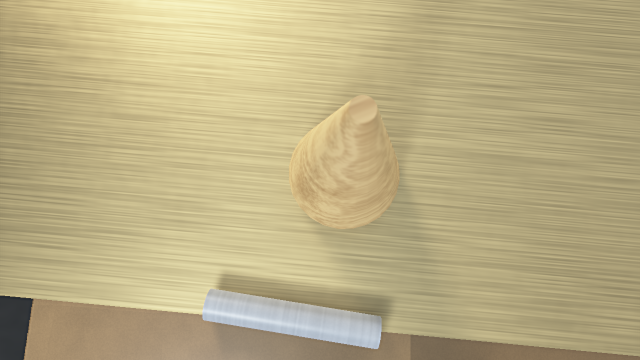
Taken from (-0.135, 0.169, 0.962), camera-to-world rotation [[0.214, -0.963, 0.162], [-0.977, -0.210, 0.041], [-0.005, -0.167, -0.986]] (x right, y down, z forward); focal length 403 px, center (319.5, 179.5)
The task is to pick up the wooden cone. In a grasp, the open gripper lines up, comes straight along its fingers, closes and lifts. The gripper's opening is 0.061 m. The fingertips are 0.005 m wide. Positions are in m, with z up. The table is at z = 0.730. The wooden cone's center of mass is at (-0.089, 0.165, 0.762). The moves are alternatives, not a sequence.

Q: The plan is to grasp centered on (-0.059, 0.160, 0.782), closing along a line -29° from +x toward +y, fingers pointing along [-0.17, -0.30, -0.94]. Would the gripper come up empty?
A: Yes

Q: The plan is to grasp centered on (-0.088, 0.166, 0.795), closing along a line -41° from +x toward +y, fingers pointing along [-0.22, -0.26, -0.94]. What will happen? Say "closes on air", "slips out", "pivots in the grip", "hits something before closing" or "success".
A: success
